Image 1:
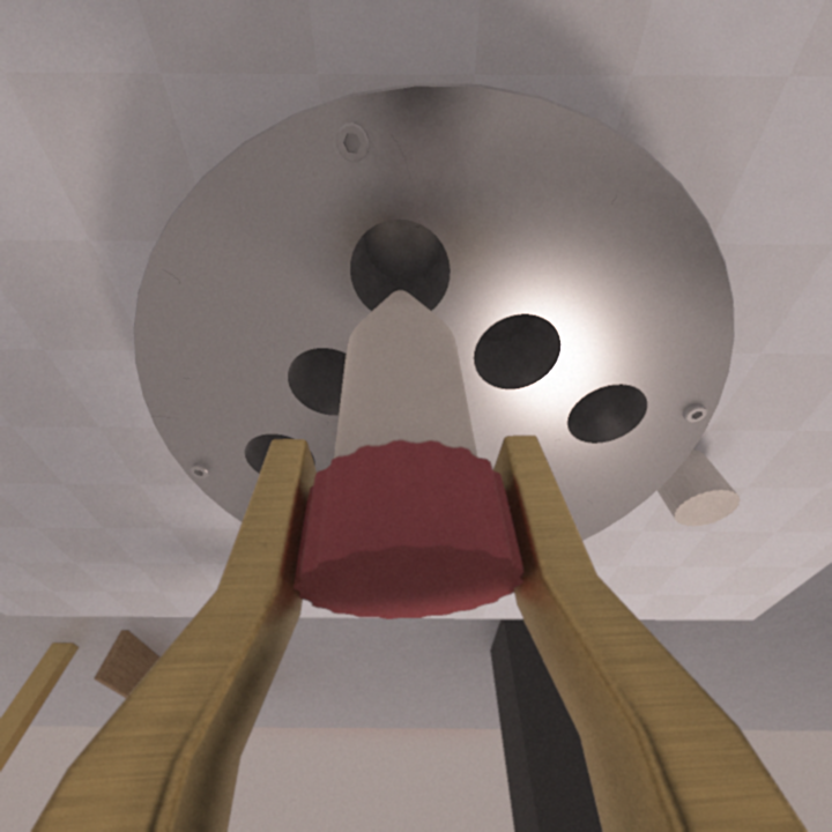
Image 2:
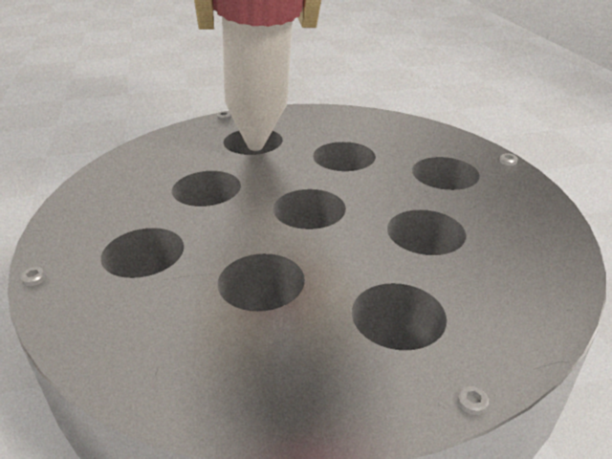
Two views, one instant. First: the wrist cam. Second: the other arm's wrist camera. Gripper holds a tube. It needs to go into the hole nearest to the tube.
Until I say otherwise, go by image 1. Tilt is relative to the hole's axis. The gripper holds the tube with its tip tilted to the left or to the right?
The tip is tilted to the left.
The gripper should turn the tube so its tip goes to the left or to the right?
So the tip goes to the right.
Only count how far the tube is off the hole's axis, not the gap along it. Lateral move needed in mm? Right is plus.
-0.7 mm
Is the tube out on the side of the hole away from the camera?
Yes
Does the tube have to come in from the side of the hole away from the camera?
Yes
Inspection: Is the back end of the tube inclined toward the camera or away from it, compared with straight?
The back end is inclined 8.9° away from the camera.
